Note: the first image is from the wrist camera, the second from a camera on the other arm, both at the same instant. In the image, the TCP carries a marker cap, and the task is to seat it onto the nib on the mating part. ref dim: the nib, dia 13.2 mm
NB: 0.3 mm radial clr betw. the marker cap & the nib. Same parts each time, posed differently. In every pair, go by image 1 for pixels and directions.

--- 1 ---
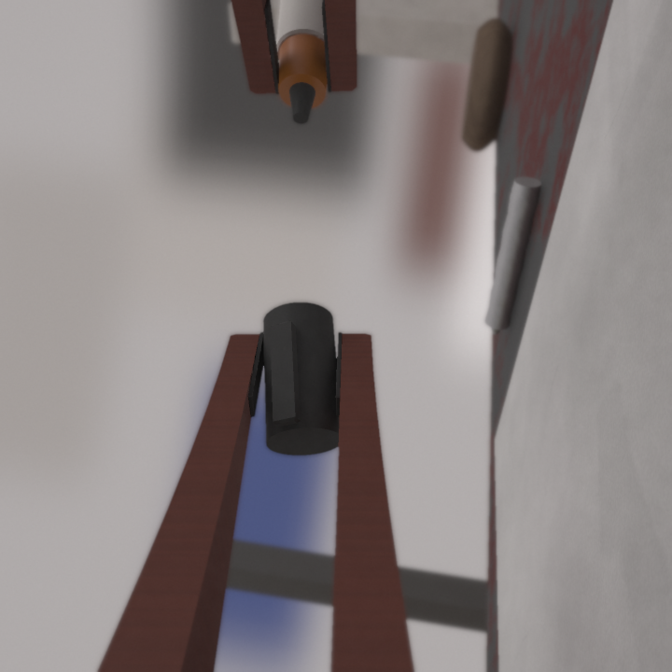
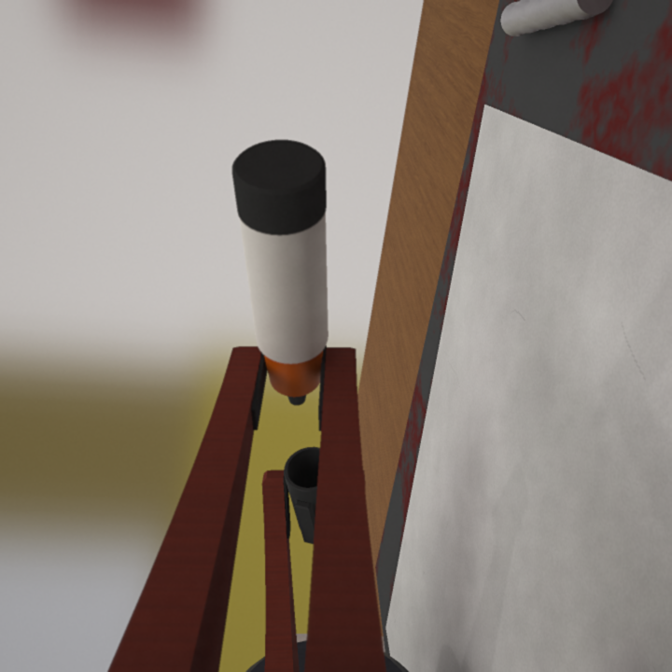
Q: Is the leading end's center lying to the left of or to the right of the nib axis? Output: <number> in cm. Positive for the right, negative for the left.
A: 0.24
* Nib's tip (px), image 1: [300, 118]
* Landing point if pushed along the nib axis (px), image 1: [308, 150]
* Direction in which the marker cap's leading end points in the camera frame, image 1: [-0.07, -0.87, 0.49]

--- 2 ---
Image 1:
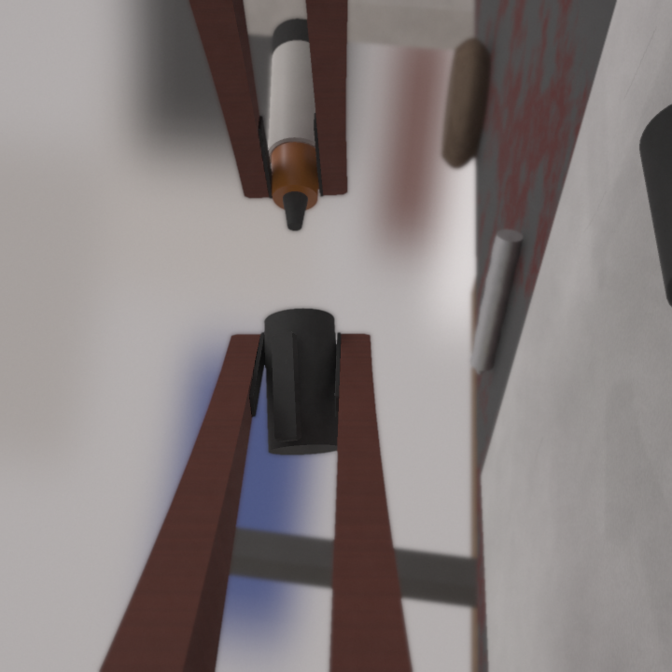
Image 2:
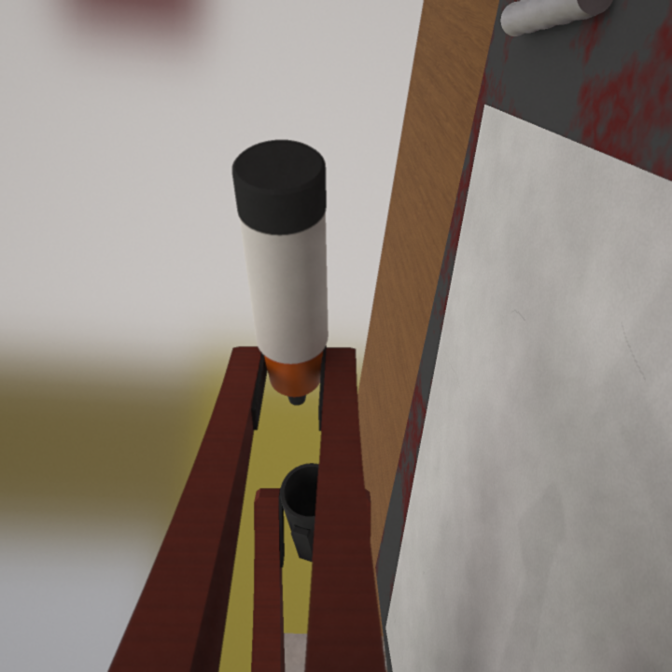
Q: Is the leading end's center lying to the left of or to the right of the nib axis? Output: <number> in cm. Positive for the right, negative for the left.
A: 0.16
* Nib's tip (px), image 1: [294, 227]
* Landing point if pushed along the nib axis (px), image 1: [301, 209]
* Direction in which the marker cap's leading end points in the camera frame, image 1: [-0.06, -0.96, 0.29]

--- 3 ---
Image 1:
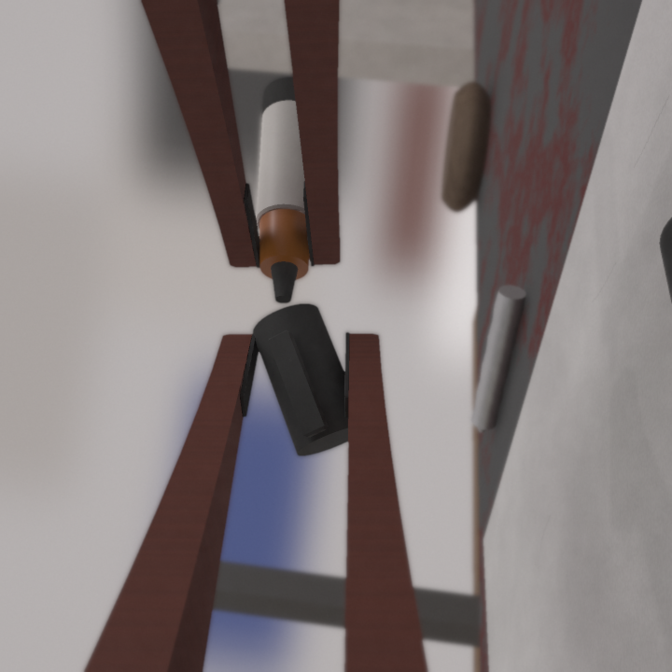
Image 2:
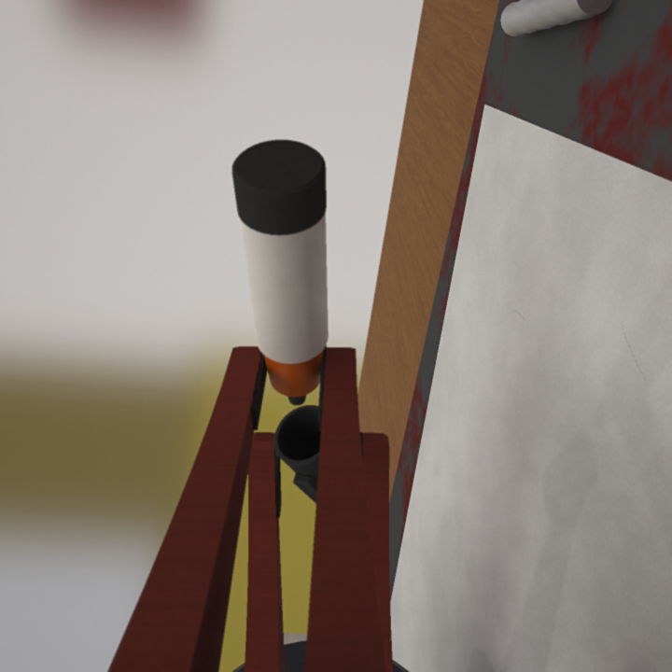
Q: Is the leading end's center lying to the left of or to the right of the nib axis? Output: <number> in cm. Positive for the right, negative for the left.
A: 0.07
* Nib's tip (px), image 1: [283, 299]
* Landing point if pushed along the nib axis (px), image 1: [286, 290]
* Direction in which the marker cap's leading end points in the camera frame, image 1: [-0.36, -0.88, 0.32]

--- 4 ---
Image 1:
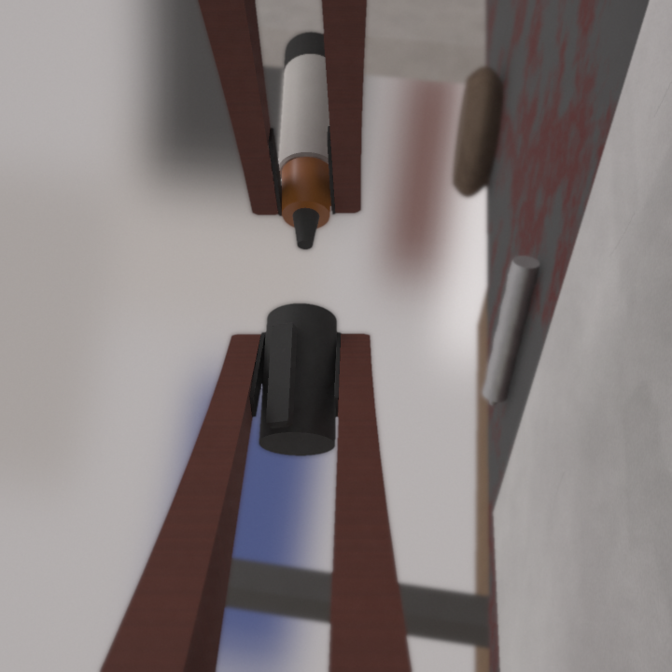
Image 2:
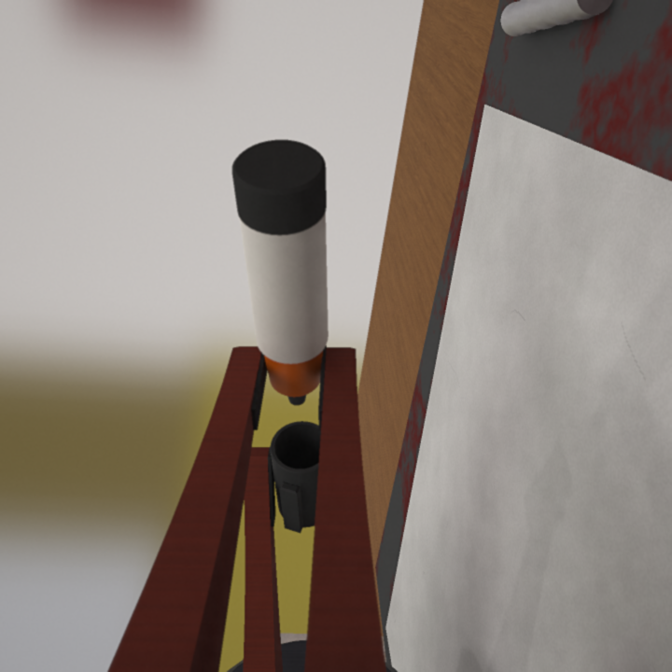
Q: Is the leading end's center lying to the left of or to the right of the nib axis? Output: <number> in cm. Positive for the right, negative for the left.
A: 0.00
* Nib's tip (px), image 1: [304, 245]
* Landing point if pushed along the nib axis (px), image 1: [304, 245]
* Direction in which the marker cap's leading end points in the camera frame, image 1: [0.01, -0.89, 0.45]
